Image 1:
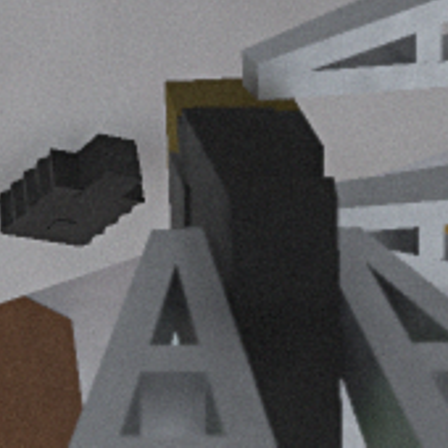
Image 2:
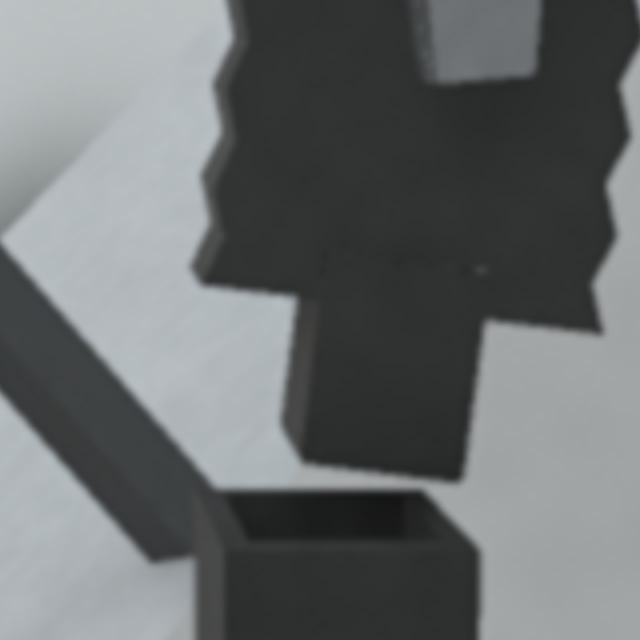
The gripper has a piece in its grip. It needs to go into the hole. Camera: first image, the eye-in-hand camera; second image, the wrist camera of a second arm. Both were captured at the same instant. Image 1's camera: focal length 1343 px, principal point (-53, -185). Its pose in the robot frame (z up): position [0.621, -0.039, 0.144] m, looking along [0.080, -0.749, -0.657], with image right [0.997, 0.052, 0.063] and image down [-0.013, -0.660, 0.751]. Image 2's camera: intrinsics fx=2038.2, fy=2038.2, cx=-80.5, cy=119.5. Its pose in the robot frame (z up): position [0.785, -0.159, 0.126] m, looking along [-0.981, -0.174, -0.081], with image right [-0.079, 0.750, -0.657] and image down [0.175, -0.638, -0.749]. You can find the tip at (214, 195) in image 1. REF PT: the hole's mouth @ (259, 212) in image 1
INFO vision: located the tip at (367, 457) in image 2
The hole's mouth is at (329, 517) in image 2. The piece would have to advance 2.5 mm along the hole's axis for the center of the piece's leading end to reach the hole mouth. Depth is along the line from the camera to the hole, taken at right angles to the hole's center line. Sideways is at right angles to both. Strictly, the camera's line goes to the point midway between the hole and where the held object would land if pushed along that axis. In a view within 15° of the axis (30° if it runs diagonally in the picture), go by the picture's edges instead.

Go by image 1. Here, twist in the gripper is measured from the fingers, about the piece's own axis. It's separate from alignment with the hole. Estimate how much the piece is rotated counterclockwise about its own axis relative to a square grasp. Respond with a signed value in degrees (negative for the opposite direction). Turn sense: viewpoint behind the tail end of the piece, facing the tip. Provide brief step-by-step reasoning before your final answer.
Across its tip, its midline runs from (170, 196) to (258, 195)
Square in the fingers, that would run from (170, 196) to (258, 195)
So it's rolled about 0°
So: 0

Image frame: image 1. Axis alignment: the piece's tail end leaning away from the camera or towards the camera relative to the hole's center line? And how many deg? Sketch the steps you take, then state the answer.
If it were straight, the piece would be seen about 25° from end-on
It's seen about 19° from end-on
Its tail end leans 25 - 19 = 6° towards the camera, so its tip points away from the camera
So: Towards, 6 degrees

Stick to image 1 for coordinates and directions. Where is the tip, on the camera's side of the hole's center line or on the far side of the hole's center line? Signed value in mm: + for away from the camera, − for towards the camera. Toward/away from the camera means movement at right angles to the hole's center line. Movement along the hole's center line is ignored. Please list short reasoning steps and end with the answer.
Image 1: tip at (214, 195), hole at (259, 212)
Image 2: tip at (367, 457), hole at (329, 517)
Let g be the gap along the axis, d the offset away from image 1's camera, and s the offset to the right in image 1
s ≈ -3.8 mm
In image 1 it looks -3.3 mm out along the axis: 0.45 g + 0.89 d + 0.02 s = -3.3
In image 2 it looks 3.8 mm out along the axis: 0.97 g - 0.12 d - 0.21 s = 3.8
Solving: g = 2.5 mm, d = -4.9 mm
So: -4.9

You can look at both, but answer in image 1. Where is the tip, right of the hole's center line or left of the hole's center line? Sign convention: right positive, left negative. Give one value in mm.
-3.8
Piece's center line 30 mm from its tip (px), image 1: (269, 302)
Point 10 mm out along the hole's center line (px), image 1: (277, 254)
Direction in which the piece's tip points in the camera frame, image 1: [0.04, -0.02, 1.00]
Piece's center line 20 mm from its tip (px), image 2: (408, 141)
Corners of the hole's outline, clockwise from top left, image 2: (223, 494), (403, 494), (446, 542), (248, 542)
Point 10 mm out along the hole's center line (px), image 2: (330, 352)
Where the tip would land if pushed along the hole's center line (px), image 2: (366, 496)
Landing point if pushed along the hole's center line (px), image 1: (211, 186)

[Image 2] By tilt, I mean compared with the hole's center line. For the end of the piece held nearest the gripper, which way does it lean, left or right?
right

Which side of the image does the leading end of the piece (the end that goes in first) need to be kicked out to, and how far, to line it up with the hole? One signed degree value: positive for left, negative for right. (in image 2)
-7°
